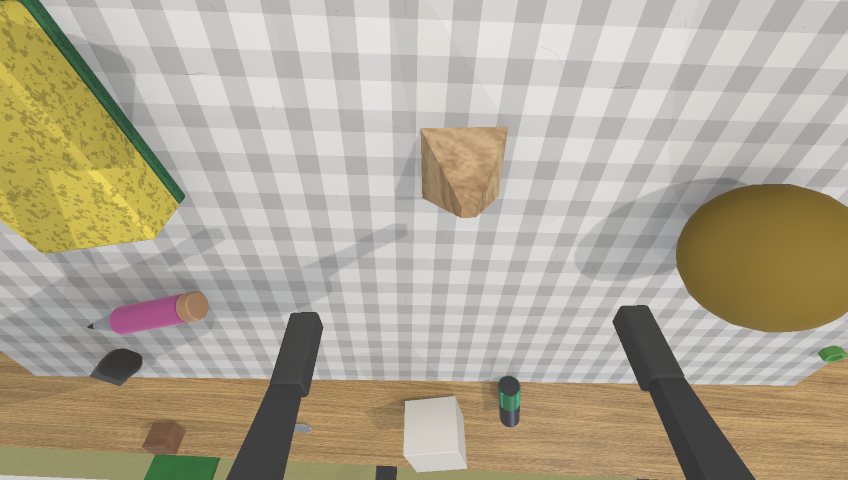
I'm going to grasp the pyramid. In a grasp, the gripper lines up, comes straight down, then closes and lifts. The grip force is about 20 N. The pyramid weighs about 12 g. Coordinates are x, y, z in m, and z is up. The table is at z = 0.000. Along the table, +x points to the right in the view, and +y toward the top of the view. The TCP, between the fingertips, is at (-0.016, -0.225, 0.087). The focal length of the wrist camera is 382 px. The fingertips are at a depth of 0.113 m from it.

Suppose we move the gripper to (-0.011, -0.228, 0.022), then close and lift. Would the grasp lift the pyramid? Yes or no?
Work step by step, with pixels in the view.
Open fingertips: (364, 195) and (569, 190)
Their height above the table: 0.022 m
Way in: clear.
The fingers overlap it by 0.013 m from their tips.
Width at the pads: 0.017 m
Once gripped, the pads press on it about 25° from head-on.
Weight: about 12 g
Center of mass: (463, 177), 0.000 m horizontally from the middle of where it's gripped
The pads can hold that.
Answer: Yes

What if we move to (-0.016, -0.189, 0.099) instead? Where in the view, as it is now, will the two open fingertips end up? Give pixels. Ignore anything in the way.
(279, 268) and (694, 258)

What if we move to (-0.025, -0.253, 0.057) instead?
(327, 297) and (543, 293)
